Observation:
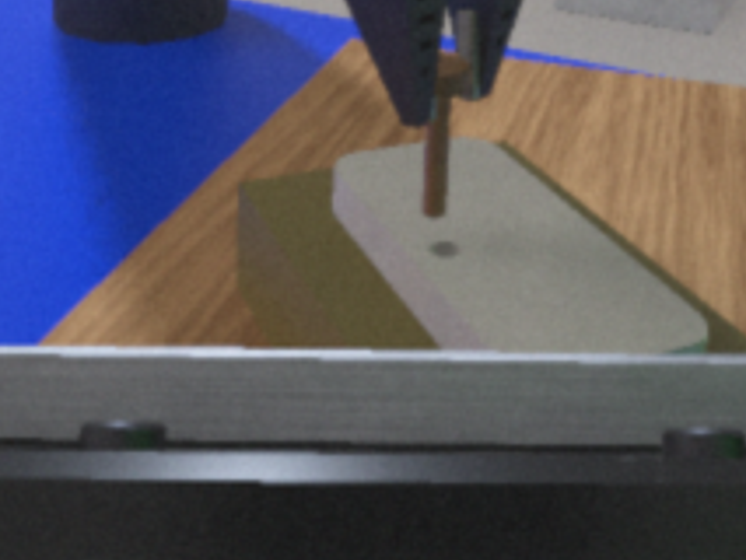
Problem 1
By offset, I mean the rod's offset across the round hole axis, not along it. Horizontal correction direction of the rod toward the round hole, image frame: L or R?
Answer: R
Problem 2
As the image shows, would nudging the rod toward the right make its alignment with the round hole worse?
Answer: No
